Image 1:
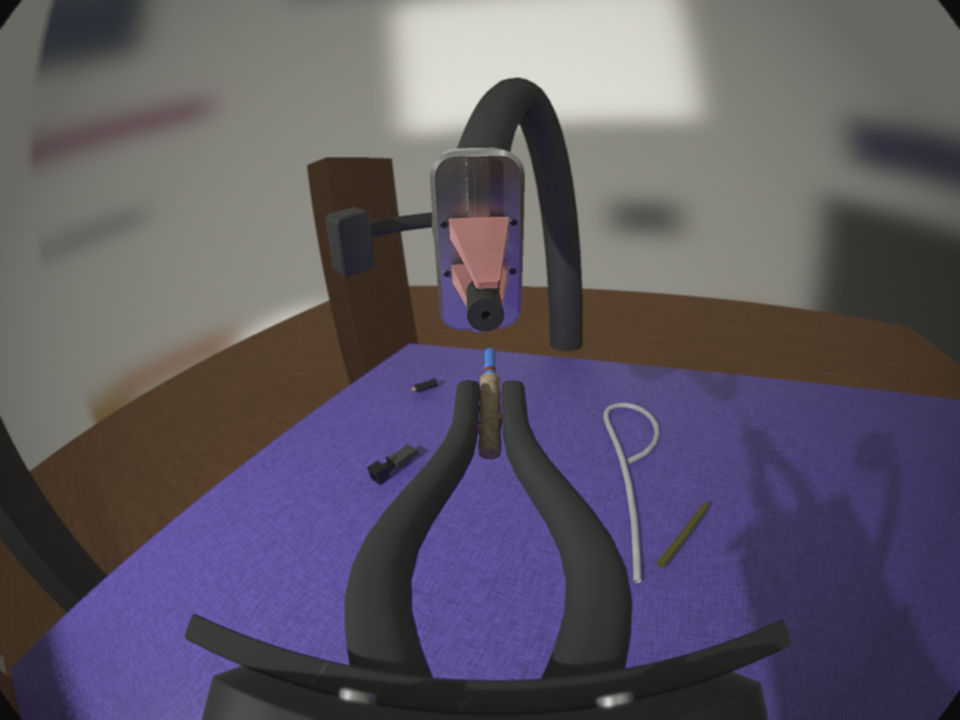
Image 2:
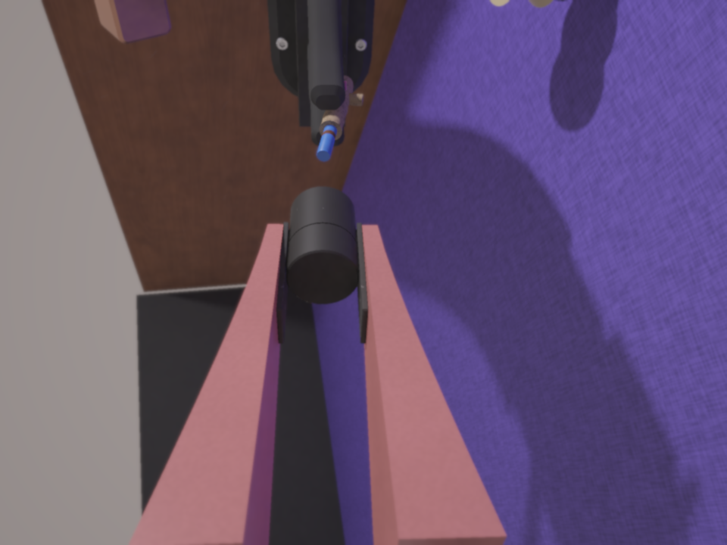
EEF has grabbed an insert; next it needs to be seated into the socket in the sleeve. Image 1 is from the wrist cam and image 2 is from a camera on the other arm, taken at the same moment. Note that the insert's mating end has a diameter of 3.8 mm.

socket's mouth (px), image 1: (485, 315)
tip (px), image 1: (490, 352)
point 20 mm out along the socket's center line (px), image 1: (489, 341)
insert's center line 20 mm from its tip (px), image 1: (490, 395)
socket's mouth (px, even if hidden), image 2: (322, 213)
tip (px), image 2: (323, 155)
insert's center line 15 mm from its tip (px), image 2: (331, 127)
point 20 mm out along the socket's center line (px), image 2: (323, 170)
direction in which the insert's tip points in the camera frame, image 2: [-0.12, 0.70, -0.71]
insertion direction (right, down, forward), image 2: [0.05, 0.66, -0.75]
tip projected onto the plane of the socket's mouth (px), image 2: (323, 213)
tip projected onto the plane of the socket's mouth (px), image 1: (485, 315)
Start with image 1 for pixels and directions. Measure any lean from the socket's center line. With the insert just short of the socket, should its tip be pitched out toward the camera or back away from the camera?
Back away from the camera
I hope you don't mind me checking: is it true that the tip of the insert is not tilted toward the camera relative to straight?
No
